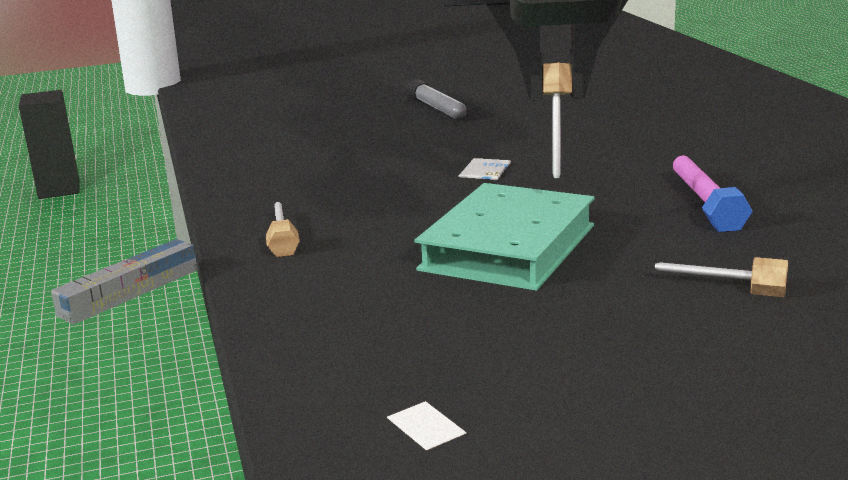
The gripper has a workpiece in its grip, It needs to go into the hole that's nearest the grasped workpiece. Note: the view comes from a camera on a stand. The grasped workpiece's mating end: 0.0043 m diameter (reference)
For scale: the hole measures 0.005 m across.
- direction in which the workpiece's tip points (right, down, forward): [0.01, 1.00, 0.02]
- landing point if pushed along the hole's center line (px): [556, 201]
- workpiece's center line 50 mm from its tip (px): [556, 87]
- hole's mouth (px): [556, 201]
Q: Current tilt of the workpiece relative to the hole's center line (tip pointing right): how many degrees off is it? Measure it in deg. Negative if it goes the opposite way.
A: 0
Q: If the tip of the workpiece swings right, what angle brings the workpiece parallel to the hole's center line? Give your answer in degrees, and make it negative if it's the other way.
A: 0
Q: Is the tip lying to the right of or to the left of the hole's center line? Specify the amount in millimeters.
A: right, 0.1 mm
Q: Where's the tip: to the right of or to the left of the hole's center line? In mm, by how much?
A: right, 0.1 mm
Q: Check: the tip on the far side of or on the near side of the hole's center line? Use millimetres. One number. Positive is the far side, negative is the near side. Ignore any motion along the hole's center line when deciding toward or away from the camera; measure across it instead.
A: 0.0
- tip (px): [556, 178]
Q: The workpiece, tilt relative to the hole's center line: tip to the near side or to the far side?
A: near side
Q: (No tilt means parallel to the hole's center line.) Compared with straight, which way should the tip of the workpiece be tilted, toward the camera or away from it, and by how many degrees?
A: Away from the camera, 22°
